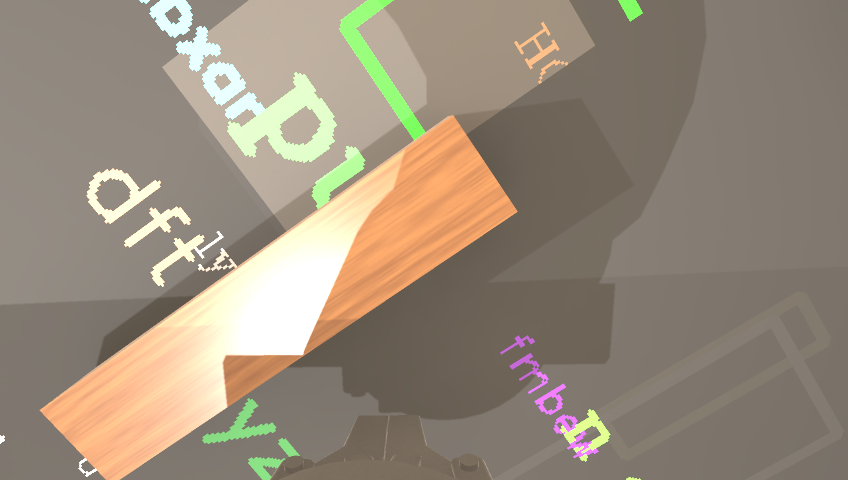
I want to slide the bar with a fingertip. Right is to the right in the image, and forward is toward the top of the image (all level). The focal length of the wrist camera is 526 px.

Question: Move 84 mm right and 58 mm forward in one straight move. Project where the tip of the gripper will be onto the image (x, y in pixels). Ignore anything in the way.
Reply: (711, 243)

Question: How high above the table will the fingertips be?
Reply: 19 mm

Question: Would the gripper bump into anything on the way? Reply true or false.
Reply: false

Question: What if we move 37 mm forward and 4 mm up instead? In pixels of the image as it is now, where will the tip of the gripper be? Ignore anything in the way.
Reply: (386, 327)
